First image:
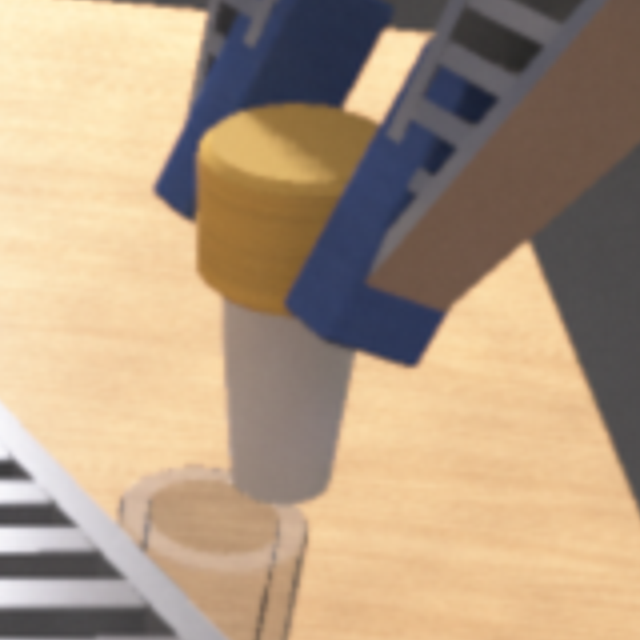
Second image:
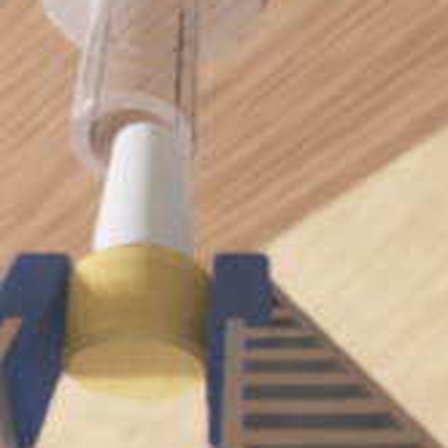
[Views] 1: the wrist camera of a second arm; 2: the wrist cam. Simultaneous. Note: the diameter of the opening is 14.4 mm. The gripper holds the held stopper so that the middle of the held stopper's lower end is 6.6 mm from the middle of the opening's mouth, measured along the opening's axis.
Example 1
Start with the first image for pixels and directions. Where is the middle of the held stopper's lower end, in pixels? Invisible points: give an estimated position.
(280, 475)
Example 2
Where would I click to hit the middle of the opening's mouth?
(213, 516)
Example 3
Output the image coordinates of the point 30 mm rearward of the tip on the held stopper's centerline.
(297, 220)
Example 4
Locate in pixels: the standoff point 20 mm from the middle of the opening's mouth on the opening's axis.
(240, 353)
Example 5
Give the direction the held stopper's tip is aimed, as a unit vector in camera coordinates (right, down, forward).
[0.03, 0.84, 0.54]
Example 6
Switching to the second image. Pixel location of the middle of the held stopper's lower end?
(150, 147)
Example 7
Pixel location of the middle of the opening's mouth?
(133, 143)
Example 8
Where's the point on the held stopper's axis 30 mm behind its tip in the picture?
(140, 316)
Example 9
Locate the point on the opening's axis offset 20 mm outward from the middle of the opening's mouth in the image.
(123, 234)
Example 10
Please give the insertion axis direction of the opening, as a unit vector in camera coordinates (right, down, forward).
[-0.03, -0.78, 0.62]
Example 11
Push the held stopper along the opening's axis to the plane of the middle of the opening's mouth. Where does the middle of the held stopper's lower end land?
(152, 119)
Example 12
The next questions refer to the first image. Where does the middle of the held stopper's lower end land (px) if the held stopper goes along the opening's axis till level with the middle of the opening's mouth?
(270, 527)
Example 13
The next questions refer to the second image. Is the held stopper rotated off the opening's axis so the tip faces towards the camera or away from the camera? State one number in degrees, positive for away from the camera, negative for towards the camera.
-6
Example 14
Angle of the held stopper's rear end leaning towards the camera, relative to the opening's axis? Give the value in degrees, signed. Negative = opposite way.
-6
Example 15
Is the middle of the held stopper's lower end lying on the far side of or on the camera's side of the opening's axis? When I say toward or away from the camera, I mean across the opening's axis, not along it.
camera's side
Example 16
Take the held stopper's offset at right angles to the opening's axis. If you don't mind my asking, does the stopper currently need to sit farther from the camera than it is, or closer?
farther
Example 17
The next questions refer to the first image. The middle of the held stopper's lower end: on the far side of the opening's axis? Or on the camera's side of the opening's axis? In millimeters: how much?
camera's side, 0.2 mm
